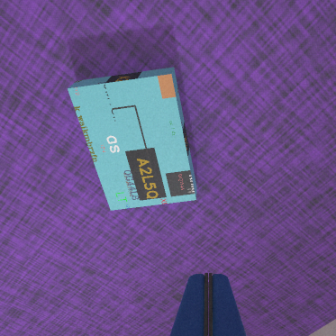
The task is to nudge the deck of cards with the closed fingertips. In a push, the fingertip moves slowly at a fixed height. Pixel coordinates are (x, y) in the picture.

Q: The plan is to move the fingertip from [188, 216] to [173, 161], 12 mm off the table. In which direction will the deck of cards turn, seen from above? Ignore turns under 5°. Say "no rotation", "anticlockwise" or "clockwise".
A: anticlockwise
